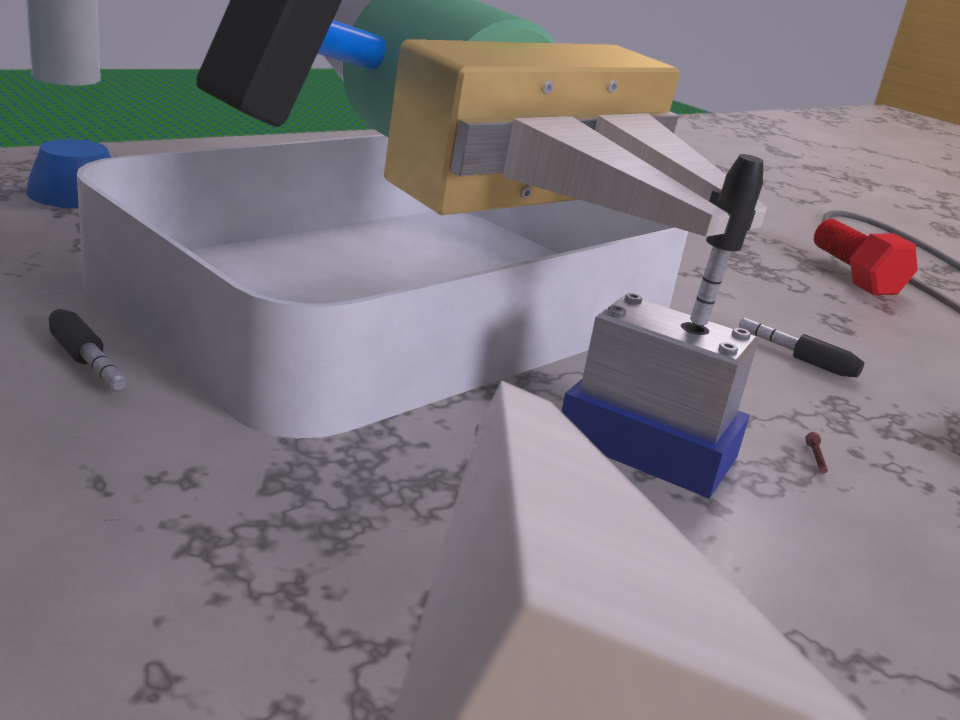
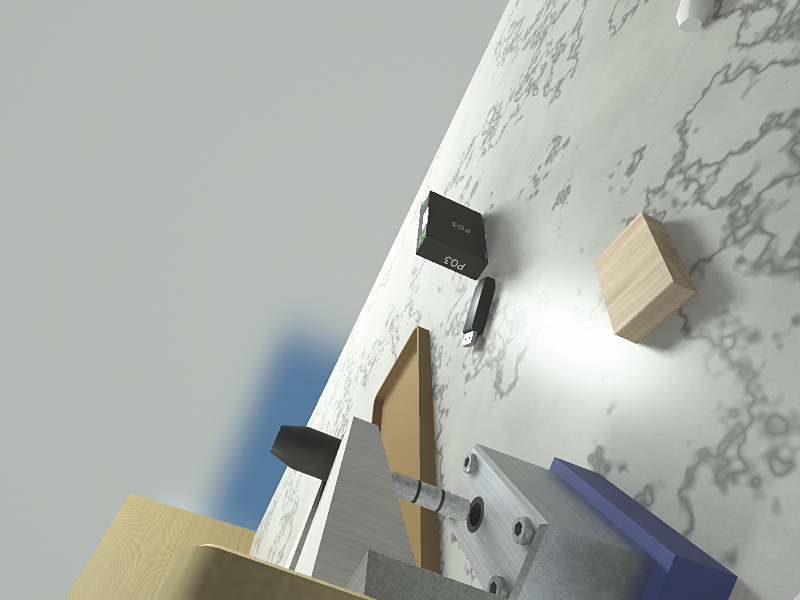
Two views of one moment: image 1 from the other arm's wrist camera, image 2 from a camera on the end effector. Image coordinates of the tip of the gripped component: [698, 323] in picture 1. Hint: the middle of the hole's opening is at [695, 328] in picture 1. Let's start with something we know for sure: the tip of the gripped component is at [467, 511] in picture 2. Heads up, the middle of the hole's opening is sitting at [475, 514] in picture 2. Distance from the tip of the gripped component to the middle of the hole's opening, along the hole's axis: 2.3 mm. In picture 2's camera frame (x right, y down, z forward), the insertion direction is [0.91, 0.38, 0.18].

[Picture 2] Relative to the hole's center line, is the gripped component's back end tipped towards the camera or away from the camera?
away
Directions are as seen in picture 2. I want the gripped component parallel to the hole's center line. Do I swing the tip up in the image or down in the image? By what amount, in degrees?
up, 2°
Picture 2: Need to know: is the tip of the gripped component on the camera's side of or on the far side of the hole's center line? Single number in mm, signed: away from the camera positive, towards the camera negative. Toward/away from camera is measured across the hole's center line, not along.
1
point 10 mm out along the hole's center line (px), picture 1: [701, 302]
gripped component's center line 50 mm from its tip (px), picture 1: [742, 186]
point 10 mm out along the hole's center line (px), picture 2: [444, 504]
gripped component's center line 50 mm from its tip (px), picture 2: [308, 450]
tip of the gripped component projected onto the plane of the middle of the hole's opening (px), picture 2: [474, 513]
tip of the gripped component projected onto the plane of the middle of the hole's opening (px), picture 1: [696, 328]
